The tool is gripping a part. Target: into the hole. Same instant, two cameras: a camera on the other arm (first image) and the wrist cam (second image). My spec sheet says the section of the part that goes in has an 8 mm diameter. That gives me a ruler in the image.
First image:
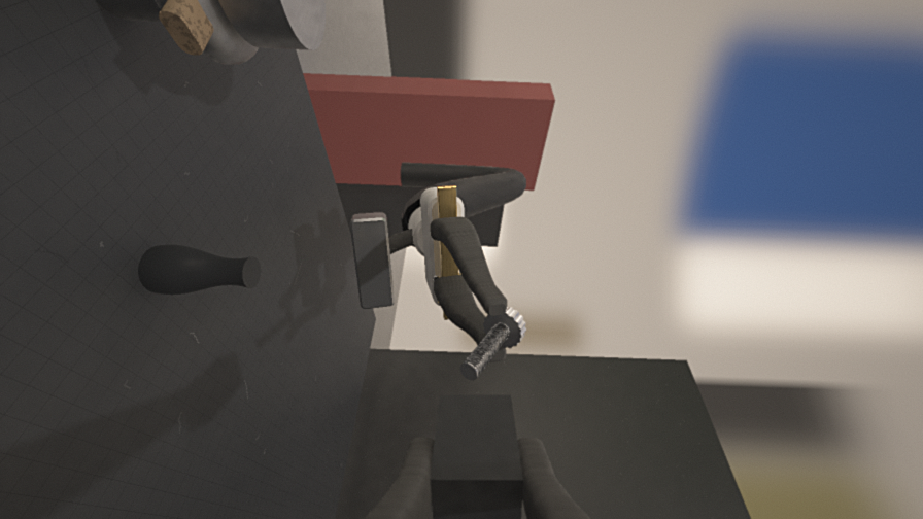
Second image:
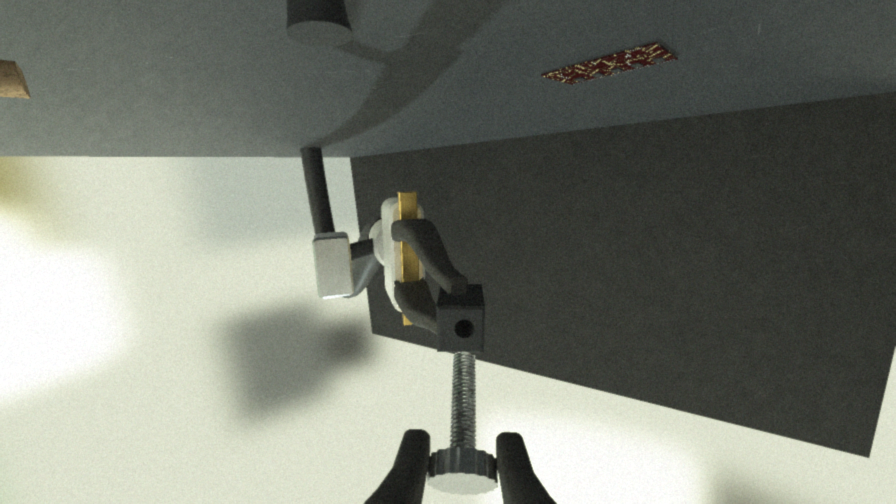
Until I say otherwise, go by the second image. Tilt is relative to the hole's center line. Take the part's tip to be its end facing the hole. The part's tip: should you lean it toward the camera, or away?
away
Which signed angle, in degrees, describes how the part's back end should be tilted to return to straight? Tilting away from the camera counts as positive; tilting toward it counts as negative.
-27°
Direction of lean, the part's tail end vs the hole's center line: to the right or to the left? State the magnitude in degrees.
1° left
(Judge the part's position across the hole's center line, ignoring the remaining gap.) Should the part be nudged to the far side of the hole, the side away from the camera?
Yes
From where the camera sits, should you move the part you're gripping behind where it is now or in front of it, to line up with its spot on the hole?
Behind
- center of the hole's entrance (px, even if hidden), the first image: [472, 421]
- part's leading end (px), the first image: [468, 372]
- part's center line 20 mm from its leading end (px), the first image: [490, 344]
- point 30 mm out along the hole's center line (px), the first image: [472, 362]
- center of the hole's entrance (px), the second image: [464, 328]
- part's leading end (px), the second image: [464, 356]
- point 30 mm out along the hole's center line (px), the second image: [464, 369]
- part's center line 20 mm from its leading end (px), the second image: [463, 414]
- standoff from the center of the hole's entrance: 24 mm
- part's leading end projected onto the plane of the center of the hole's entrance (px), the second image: [464, 325]
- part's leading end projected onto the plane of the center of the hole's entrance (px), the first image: [468, 421]
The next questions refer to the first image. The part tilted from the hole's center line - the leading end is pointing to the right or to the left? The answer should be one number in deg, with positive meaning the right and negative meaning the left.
-27
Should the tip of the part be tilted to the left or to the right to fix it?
The tip should be tilted to the right.
